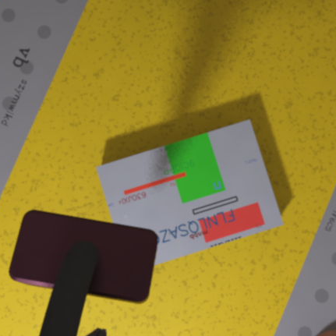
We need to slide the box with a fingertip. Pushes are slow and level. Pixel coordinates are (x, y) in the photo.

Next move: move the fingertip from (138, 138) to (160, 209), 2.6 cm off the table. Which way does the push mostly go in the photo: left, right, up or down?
down

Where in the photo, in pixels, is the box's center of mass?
(188, 195)

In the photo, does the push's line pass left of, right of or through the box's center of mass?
Left of it

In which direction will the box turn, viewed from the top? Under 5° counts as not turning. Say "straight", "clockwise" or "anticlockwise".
anticlockwise
